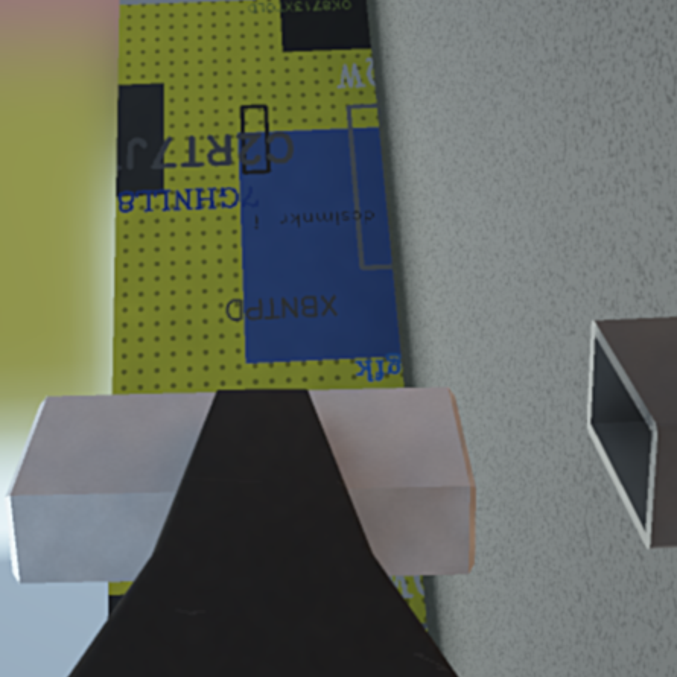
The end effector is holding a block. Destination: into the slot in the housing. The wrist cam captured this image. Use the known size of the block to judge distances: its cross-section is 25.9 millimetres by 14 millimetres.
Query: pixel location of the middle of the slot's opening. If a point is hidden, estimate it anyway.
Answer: (618, 427)
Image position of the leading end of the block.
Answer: (464, 475)
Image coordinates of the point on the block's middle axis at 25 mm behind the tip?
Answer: (291, 479)
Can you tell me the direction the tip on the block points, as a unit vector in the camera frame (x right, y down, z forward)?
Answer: [1.00, -0.03, -0.02]
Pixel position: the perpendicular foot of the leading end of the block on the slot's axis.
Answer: (467, 434)
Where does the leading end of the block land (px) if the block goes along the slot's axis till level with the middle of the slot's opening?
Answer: (612, 467)
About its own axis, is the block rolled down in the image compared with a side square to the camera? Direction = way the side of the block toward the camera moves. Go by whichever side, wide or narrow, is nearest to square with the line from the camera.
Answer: Yes
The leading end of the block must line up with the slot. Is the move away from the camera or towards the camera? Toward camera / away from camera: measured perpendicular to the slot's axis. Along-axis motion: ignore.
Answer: Towards
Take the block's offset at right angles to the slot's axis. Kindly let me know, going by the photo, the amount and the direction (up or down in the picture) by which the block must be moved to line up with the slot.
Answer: Up, 5.5 mm
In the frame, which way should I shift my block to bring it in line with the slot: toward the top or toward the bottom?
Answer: top
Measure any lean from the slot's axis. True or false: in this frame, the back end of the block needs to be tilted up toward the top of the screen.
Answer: False
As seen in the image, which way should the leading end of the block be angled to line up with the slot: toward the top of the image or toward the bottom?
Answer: top
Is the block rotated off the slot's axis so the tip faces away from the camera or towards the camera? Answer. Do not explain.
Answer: Towards
